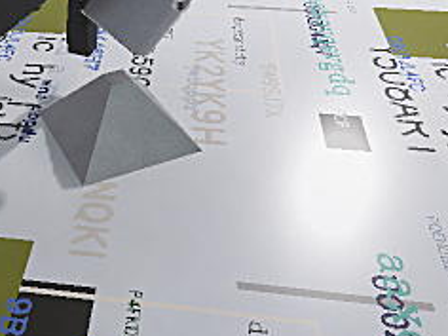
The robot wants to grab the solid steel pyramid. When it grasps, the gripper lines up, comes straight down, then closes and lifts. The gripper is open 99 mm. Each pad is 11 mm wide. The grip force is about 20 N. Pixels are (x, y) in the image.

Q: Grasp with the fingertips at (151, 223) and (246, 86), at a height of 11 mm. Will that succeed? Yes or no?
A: No
